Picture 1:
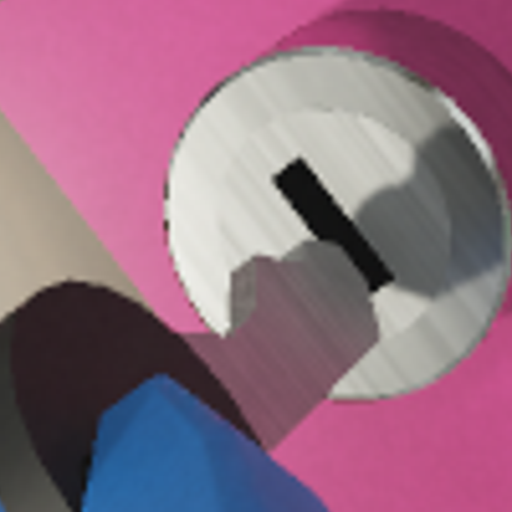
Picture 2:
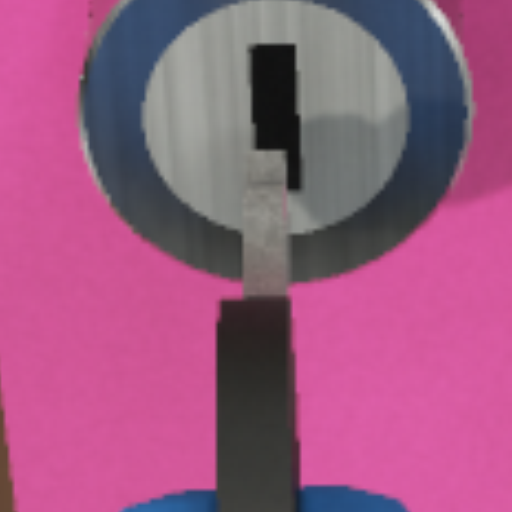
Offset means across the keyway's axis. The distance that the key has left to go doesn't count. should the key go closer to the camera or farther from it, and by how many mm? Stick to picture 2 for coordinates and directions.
closer to the camera, 2.3 mm
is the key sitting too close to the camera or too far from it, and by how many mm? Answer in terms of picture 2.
too far from the camera, 2.3 mm
